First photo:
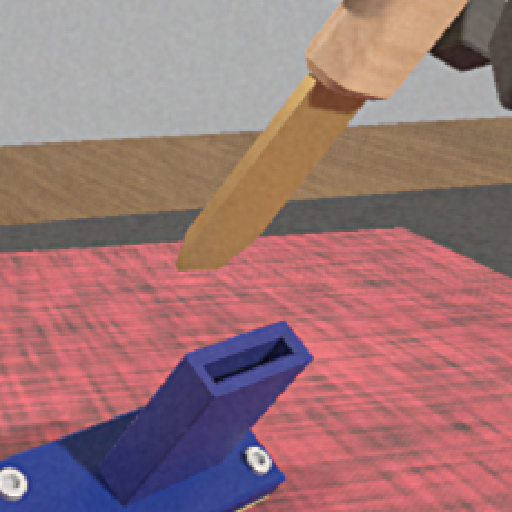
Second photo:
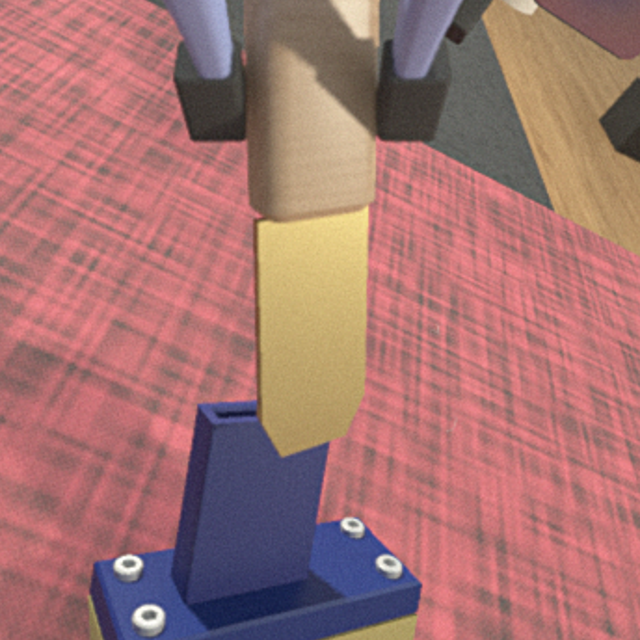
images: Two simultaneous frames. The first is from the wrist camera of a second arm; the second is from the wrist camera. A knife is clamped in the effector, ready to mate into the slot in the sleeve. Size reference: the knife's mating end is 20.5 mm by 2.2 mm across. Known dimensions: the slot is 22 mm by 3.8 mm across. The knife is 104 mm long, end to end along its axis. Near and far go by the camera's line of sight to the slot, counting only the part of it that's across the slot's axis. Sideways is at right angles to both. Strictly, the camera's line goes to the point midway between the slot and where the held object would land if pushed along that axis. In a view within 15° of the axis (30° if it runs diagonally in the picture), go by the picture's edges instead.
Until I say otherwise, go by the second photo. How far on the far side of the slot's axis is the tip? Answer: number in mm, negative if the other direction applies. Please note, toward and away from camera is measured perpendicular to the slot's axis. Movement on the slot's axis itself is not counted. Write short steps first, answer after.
The second photo: tip at (312, 444), slot at (267, 409)
The first photo: tip at (197, 268), slot at (251, 356)
Let g be the gap along the axis, d the offset away from the second photo's camera, and s the offset to the right in the second photo
s ≈ 9.6 mm
In the second photo it looks -4.7 mm out along the axis: 0.93 g + 0.38 d - 0.01 s = -4.7
In the first photo it looks 5.7 mm out along the axis: 0.77 g - 0.5 d - 0.4 s = 5.7
Solving: g = 1.7 mm, d = -16.4 mm
=> -16.4

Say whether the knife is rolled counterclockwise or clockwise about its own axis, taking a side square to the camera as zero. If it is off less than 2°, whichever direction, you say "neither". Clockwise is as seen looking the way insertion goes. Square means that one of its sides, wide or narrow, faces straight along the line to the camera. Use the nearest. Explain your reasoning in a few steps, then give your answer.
Across its tip, its midline runs from (280, 455) to (343, 434)
Square to the camera, that would run from (276, 444) to (348, 444)
So it's rolled about 28° counterclockwise
=> Counterclockwise

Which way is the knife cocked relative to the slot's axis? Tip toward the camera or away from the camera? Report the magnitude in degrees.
Away, 11°

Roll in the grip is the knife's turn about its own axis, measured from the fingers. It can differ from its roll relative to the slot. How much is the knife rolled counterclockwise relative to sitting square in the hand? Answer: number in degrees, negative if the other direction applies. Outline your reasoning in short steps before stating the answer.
Across its tip, its midline runs from (280, 455) to (343, 434)
Square in the fingers, that would run from (276, 444) to (348, 444)
So it's rolled about 28° counterclockwise
=> 28

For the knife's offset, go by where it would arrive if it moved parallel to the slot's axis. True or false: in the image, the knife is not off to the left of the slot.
True
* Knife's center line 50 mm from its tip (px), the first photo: (364, 53)
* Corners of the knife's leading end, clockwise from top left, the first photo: (175, 267), (214, 265), (218, 270), (178, 271)
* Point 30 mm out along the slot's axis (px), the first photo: (343, 246)
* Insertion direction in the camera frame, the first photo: [-0.44, 0.69, 0.58]
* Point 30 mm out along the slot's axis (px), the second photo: (291, 266)
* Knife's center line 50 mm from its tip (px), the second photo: (312, 173)
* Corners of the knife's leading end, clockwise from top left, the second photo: (278, 453), (342, 432), (345, 435), (281, 457)
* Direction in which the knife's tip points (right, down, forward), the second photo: [0.00, 0.98, 0.22]
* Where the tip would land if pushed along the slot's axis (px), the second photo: (311, 454)
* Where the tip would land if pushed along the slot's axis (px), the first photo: (192, 274)

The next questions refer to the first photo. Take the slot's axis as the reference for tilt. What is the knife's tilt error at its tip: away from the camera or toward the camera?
The tip is off by 14° toward the camera.

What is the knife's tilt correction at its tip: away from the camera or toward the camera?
The tip needs 14° away from the camera.
